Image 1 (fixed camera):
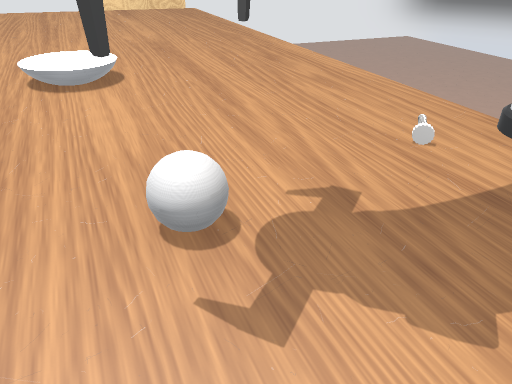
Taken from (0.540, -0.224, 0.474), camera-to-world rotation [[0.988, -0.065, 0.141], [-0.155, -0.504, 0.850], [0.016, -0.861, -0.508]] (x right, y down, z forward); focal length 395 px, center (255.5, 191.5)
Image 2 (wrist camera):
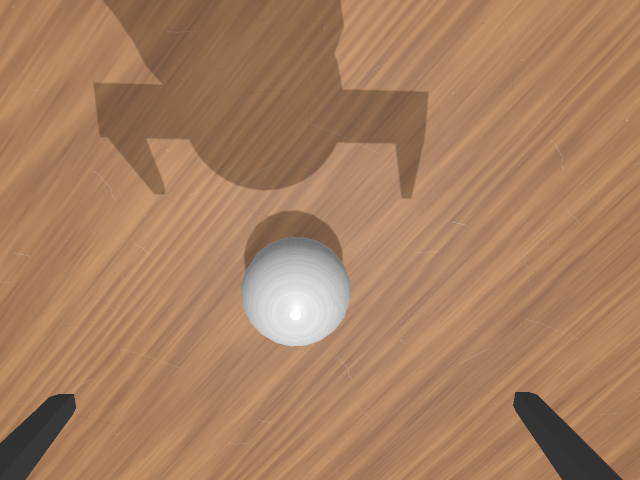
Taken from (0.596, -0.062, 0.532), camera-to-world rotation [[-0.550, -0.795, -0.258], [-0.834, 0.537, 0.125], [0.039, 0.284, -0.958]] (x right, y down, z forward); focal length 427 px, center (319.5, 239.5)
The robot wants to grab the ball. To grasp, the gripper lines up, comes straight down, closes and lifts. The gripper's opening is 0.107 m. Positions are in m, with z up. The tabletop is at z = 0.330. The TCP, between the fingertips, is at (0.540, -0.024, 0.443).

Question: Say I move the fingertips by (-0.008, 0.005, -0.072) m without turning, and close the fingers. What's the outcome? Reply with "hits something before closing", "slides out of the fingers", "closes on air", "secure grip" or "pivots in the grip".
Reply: slides out of the fingers

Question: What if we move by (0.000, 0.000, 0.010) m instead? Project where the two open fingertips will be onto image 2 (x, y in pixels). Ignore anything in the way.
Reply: (52, 429) and (533, 425)

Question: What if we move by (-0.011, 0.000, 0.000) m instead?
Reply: (105, 430) and (531, 427)
